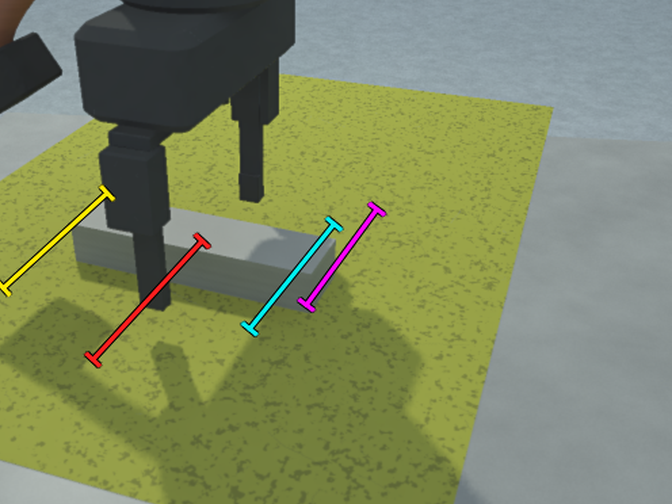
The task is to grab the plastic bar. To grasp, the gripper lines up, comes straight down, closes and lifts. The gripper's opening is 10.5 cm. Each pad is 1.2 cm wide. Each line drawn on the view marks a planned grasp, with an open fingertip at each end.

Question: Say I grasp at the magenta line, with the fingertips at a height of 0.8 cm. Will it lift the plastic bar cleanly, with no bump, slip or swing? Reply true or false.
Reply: false
